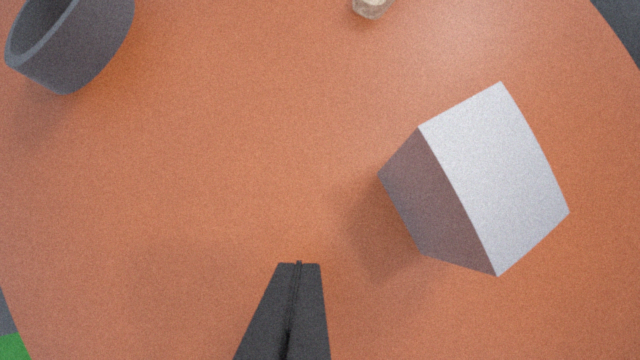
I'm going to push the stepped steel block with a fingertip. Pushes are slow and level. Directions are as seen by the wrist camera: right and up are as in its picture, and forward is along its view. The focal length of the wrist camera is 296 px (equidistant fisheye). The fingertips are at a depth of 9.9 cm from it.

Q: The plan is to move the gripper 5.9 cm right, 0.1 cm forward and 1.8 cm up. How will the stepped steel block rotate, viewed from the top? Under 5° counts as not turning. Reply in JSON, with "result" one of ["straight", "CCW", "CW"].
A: {"result": "CCW"}
